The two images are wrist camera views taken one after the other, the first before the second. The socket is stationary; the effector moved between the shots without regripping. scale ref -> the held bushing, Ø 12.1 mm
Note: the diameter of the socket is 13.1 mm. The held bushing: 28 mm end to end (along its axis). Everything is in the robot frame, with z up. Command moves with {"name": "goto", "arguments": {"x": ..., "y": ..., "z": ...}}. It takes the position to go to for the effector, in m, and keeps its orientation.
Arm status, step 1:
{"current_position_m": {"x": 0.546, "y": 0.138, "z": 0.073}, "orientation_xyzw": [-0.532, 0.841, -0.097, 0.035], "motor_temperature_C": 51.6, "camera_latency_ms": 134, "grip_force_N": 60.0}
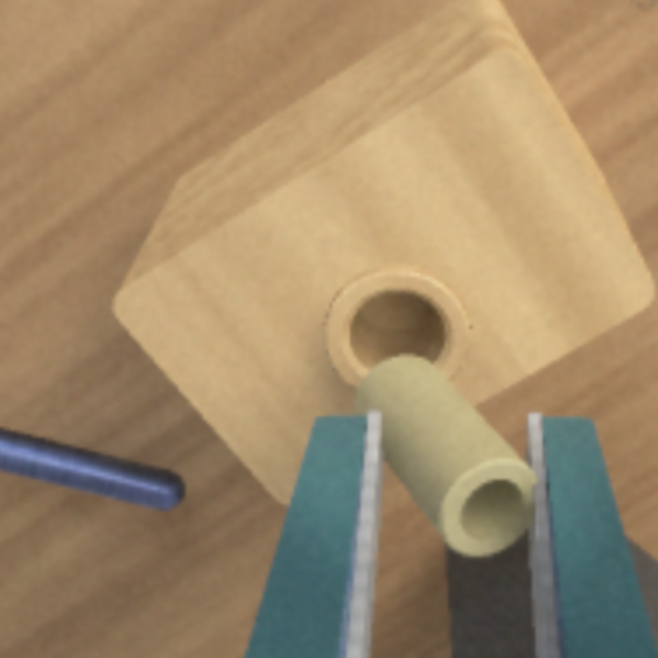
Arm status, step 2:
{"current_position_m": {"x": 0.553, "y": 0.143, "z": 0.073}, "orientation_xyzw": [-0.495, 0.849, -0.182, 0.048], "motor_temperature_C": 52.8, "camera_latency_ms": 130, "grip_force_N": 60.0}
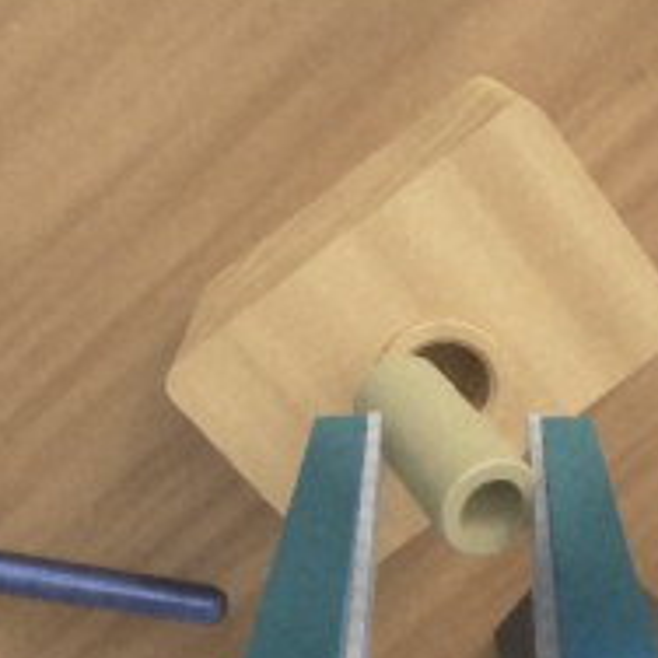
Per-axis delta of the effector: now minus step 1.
{"x": 0.007, "y": 0.005, "z": 0.000}

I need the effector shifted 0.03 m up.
{"name": "goto", "arguments": {"x": 0.553, "y": 0.143, "z": 0.103}}
